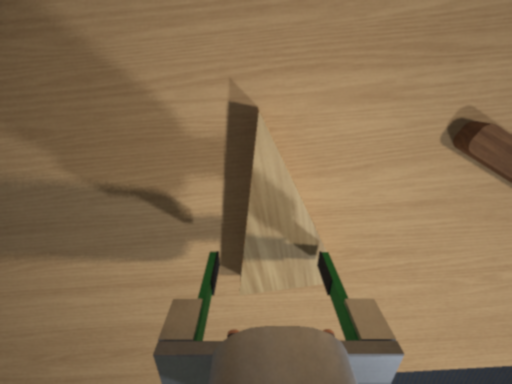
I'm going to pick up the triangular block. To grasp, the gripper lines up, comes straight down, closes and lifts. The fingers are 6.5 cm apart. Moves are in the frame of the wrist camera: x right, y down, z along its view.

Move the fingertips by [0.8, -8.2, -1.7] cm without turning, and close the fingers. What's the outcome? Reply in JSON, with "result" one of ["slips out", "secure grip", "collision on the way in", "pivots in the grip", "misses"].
{"result": "secure grip"}

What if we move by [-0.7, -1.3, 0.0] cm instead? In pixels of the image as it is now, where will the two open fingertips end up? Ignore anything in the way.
[208, 238] and [306, 238]

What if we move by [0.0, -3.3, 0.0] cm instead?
[219, 207] and [318, 208]

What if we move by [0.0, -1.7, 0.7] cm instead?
[220, 231] and [315, 231]

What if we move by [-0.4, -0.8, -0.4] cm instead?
[211, 248] and [313, 248]

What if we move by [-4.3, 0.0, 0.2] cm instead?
[154, 257] and [252, 257]

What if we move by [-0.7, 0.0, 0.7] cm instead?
[210, 255] and [305, 255]

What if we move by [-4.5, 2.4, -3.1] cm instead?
[123, 321] and [248, 321]

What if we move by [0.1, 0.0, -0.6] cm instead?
[219, 260] and [322, 260]
